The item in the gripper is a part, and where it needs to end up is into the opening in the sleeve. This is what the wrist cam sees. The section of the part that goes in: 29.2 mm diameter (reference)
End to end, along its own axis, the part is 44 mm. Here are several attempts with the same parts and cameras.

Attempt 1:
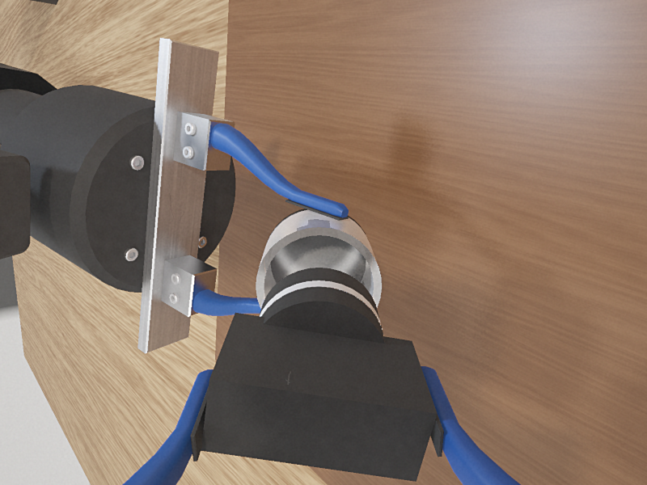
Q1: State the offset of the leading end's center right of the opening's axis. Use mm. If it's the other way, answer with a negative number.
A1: -0.1
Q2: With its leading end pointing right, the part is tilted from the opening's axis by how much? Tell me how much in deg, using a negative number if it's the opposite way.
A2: 1
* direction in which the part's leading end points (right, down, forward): [0.00, -0.32, 0.95]
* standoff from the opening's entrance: 10.7 mm

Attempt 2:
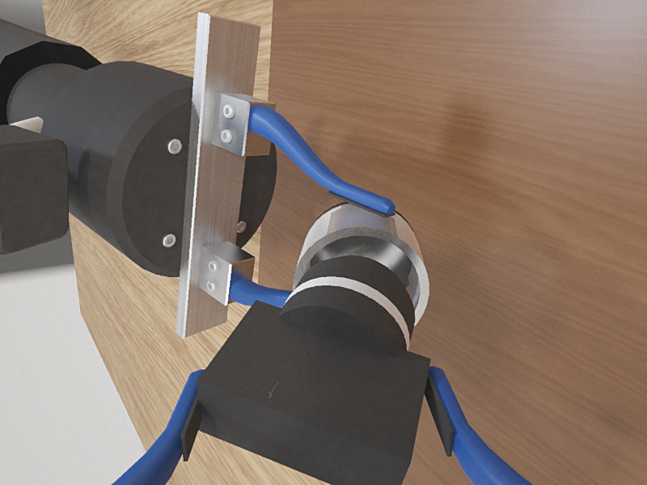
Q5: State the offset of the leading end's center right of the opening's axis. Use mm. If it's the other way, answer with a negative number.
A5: -0.2
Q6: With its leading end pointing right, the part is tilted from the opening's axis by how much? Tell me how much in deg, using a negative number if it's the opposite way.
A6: 14
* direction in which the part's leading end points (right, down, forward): [0.32, -0.50, 0.81]
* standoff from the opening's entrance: 3.7 mm

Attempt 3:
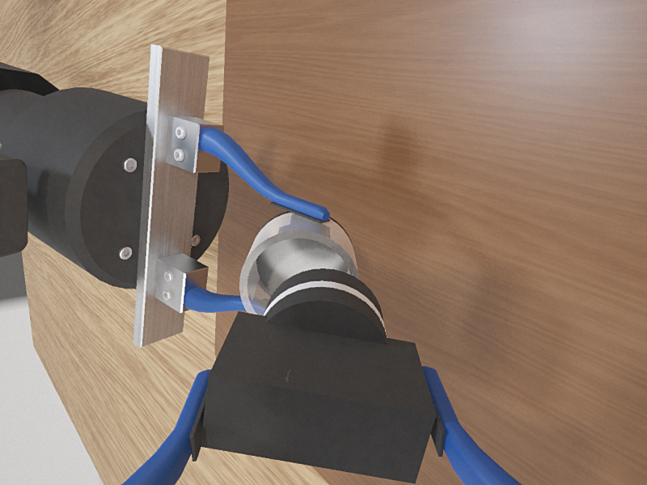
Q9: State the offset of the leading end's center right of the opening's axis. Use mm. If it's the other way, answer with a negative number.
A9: 7.0
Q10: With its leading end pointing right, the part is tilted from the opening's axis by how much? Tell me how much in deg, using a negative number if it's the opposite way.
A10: 2
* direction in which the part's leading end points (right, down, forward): [0.03, -0.30, 0.95]
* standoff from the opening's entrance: 15.9 mm

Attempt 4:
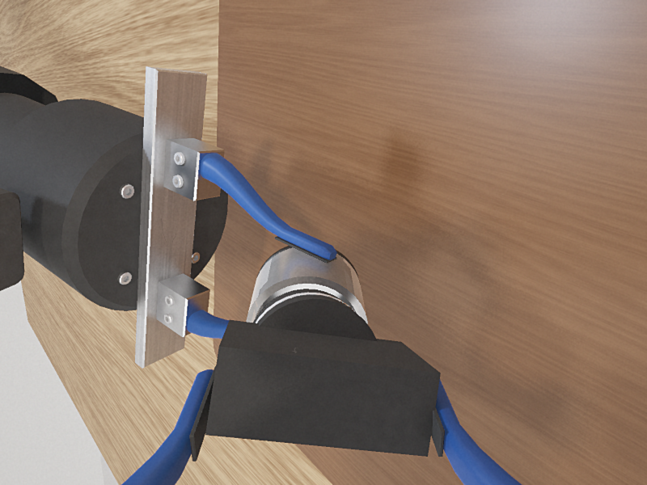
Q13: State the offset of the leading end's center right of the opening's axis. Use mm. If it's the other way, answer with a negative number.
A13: -0.6
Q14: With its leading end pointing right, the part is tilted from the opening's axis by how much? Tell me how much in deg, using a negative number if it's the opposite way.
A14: -5
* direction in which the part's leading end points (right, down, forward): [-0.12, -0.02, 0.99]
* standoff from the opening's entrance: 11.2 mm

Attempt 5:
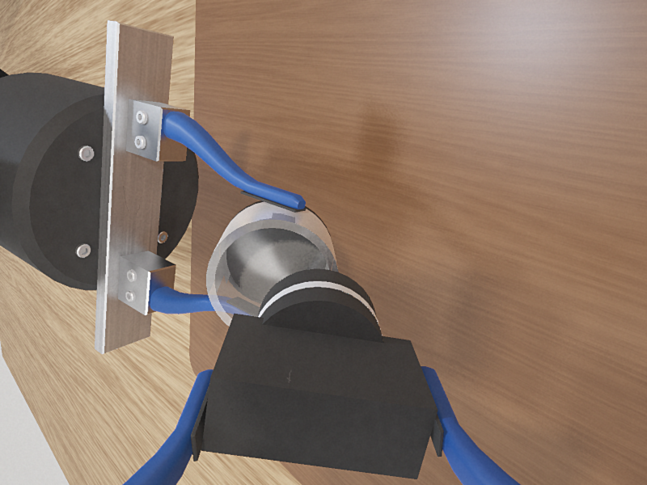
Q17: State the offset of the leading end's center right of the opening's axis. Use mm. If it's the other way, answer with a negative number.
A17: 11.5
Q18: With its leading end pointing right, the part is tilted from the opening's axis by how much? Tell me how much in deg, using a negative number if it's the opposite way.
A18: 2
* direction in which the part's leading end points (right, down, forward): [-0.02, -0.30, 0.95]
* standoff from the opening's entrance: 5.4 mm

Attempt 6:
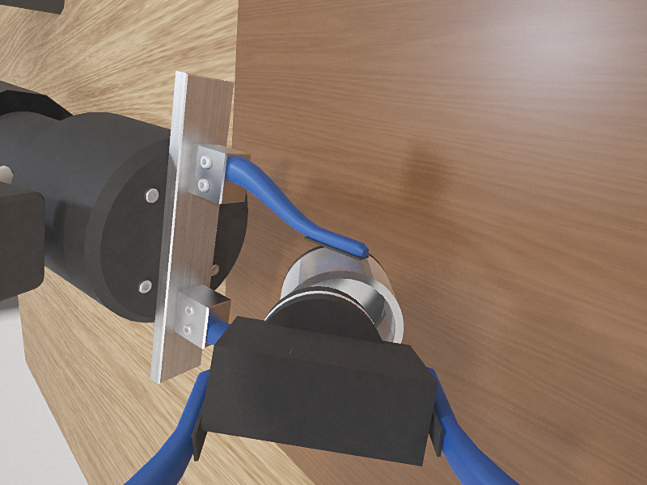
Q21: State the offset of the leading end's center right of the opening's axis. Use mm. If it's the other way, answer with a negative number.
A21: -6.0
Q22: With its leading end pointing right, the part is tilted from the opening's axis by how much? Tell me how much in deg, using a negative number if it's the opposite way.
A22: -1
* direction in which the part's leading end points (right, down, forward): [-0.02, -0.05, 1.00]
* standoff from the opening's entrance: 6.0 mm

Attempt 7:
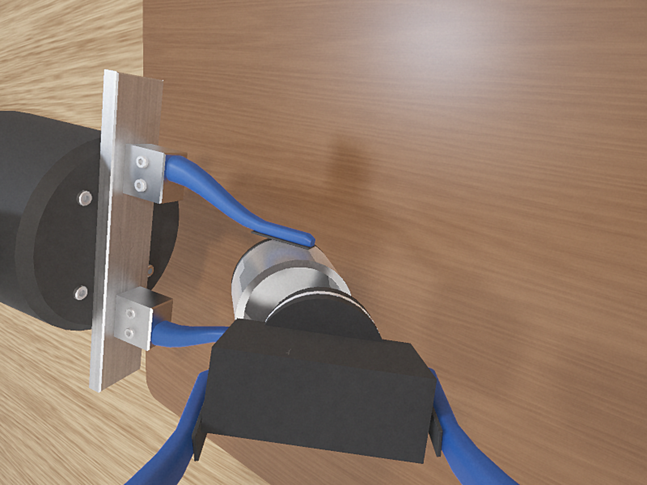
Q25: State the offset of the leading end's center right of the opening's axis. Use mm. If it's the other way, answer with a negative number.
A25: 3.4
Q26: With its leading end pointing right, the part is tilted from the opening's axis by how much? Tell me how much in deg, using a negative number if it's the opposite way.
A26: 7
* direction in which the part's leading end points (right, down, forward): [0.00, -0.05, 1.00]
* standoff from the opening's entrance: 16.9 mm

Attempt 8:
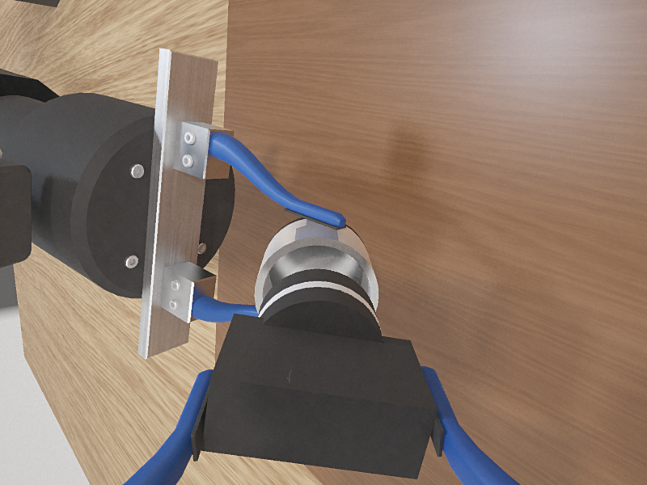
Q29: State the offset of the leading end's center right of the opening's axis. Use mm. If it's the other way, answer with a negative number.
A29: 0.0
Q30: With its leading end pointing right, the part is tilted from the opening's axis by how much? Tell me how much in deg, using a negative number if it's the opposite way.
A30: 0
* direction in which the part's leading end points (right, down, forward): [-0.02, -0.30, 0.95]
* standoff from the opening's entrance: 11.5 mm
